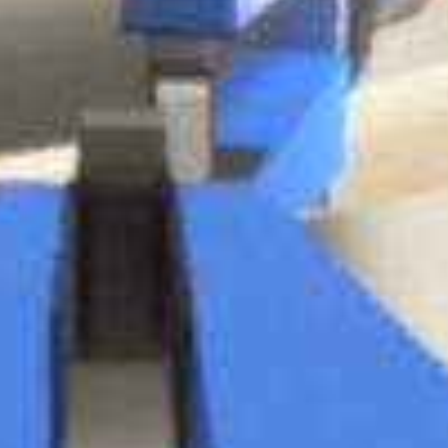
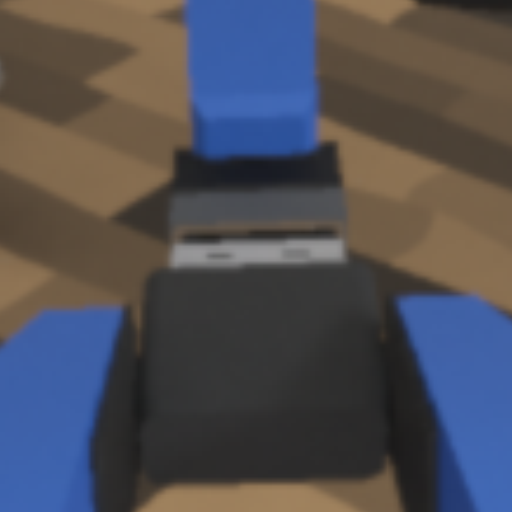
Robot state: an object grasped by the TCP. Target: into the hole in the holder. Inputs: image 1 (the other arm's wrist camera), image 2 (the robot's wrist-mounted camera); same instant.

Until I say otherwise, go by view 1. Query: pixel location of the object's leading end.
[182, 166]
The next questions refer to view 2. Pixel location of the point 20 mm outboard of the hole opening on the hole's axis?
[263, 340]
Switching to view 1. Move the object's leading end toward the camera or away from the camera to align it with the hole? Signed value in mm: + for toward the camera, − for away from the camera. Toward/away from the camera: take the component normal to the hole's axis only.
0.7
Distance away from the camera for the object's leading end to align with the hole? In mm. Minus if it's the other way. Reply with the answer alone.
-0.7
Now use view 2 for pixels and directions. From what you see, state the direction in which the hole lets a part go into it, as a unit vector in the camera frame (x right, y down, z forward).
[-0.01, -0.52, 0.85]
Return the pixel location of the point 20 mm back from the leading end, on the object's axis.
[261, 361]
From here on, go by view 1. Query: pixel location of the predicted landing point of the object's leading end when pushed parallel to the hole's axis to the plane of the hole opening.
[186, 204]
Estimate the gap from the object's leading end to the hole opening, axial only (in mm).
16.1
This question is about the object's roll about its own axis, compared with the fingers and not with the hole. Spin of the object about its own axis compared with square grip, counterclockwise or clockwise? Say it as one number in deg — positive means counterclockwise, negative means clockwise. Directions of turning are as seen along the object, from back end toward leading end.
0
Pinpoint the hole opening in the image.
[122, 201]
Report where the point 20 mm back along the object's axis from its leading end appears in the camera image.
[177, 127]
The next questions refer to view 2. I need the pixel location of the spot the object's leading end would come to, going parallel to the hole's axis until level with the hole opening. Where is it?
[255, 201]
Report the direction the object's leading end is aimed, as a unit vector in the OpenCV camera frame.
[-0.01, -0.52, 0.85]
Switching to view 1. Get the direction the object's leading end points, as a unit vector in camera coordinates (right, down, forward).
[-0.03, 0.31, -0.95]
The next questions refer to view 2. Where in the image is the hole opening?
[259, 254]
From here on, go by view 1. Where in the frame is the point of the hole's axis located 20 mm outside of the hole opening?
[124, 155]
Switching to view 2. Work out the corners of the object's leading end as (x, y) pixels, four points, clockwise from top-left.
[172, 243], [341, 237], [341, 287], [176, 293]
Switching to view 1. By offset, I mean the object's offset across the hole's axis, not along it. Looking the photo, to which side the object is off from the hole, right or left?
Right
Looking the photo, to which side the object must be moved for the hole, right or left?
Left
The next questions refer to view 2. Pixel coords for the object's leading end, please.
[257, 266]
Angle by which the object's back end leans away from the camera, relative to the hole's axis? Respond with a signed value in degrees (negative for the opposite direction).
0
